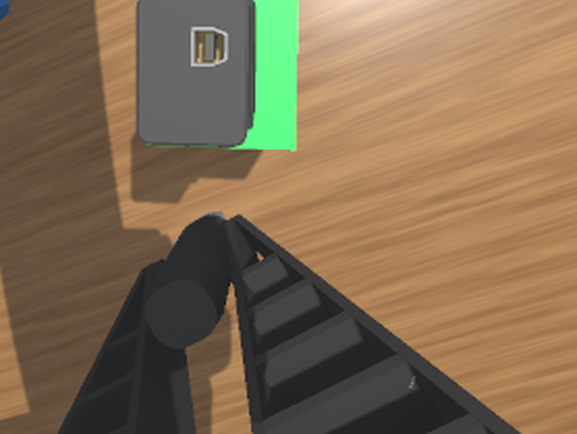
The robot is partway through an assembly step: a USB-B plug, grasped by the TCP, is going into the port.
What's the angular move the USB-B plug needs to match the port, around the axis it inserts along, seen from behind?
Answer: 33 degrees clockwise
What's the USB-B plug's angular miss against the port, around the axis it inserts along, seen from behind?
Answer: 33 degrees counterclockwise
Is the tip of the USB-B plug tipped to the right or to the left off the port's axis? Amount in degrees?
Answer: Right, 1 degree
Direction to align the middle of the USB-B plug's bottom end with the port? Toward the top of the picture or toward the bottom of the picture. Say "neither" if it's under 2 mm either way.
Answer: Up
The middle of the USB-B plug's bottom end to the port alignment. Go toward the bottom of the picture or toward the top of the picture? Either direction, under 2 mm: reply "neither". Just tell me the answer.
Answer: Up
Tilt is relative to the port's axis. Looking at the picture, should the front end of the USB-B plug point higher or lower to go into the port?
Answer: higher
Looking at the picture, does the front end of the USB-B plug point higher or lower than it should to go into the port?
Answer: lower
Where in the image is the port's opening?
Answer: [209, 46]
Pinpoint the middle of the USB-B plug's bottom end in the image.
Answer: [214, 228]
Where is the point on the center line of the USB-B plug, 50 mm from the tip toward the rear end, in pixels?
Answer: [182, 309]
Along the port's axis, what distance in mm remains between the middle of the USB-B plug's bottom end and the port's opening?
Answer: Hard to tell from nearly end-on: probably 0 to 12 mm. A look from the side would settle it.
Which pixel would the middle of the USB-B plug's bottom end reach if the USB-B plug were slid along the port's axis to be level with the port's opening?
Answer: [217, 219]
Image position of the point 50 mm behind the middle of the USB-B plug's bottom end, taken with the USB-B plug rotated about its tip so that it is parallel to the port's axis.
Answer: [190, 318]
